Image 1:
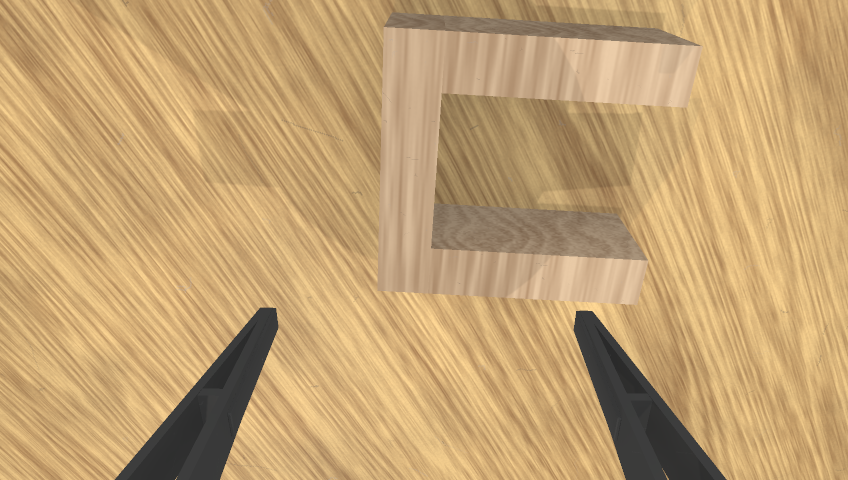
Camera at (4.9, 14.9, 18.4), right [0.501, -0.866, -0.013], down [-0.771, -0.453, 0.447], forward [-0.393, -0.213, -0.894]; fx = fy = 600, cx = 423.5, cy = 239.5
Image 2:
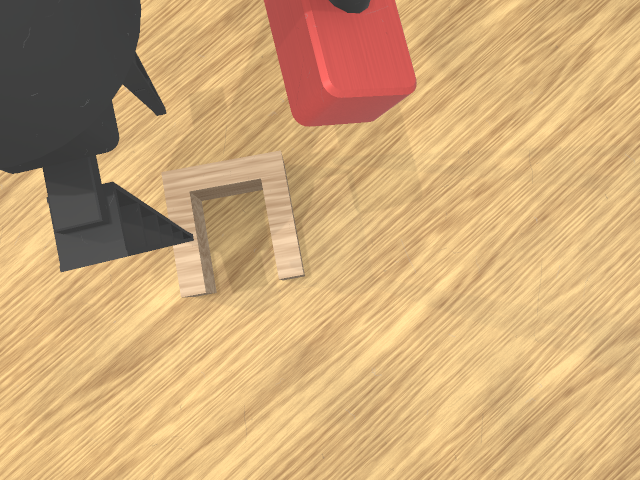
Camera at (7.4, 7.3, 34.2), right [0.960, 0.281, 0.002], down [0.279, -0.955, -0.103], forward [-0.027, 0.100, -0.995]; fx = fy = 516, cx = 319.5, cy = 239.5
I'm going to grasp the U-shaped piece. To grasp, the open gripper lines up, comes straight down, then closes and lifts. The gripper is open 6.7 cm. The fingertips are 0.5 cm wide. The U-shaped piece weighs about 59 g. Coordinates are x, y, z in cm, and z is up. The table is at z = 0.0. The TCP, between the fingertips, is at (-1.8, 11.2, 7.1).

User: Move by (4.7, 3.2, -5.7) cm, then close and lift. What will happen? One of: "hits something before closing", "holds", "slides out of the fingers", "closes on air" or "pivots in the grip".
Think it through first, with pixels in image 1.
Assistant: Open fingertips: (285, 22) and (535, 23)
Their height above the table: 1.5 cm
Way in: a finger hits the U-shaped piece at (549, 36).
Answer: hits something before closing

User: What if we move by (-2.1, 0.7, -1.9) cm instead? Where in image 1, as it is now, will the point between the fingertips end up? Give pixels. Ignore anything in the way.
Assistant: (363, 324)

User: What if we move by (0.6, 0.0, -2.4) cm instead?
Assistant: (439, 248)

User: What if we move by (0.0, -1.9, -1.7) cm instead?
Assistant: (490, 313)

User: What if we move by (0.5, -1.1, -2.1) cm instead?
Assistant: (472, 278)

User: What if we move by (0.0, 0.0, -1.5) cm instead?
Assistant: (426, 283)

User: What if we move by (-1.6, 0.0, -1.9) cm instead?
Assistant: (396, 320)

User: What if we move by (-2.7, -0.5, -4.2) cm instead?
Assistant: (395, 311)
